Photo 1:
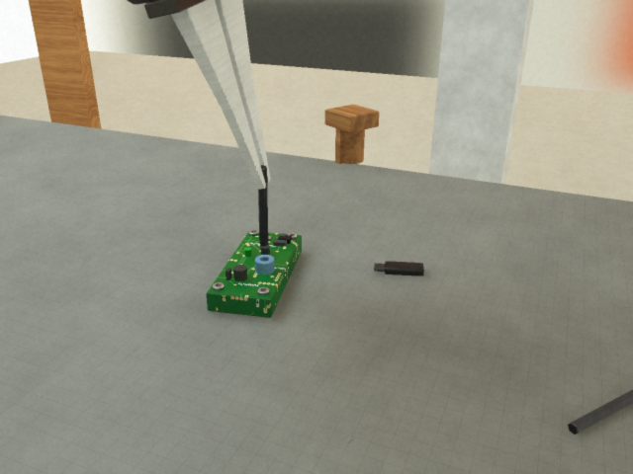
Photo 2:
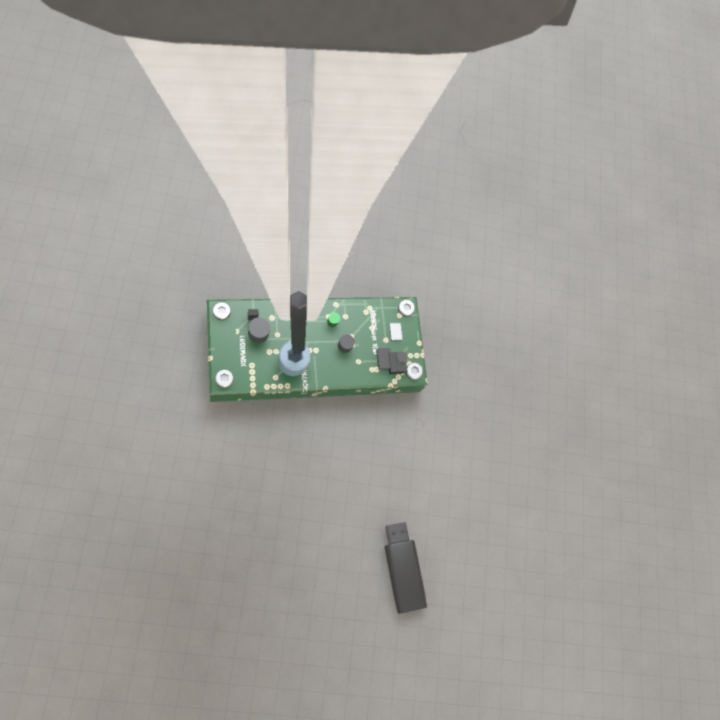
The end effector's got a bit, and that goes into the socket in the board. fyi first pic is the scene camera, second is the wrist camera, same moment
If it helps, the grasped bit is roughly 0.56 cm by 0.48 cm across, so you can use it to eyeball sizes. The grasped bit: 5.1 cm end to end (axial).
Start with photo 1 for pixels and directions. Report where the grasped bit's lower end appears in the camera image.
(263, 244)

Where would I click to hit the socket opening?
(264, 258)

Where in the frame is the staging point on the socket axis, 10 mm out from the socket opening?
(264, 243)

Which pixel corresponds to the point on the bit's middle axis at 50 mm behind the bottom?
(262, 167)

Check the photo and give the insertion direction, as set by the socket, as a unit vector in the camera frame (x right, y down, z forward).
[-0.01, 0.90, 0.43]

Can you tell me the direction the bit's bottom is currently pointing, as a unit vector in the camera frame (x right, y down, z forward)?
[-0.03, 0.84, 0.54]

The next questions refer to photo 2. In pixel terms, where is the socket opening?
(295, 355)

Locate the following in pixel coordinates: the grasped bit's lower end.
(298, 346)

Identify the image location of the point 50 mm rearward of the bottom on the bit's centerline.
(298, 300)

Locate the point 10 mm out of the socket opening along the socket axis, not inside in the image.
(298, 346)

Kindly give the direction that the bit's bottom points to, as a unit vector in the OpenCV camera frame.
[-0.09, 0.24, 0.97]

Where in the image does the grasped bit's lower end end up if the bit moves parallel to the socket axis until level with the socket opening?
(295, 354)

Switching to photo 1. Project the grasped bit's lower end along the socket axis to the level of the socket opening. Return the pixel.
(264, 258)

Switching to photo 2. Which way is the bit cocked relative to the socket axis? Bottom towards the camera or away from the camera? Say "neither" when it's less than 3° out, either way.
Away

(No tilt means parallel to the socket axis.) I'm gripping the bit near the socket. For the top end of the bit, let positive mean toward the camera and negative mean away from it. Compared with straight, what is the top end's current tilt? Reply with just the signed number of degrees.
5

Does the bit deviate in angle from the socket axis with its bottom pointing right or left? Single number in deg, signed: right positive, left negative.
5

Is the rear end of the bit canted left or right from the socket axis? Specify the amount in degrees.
Left, 5°
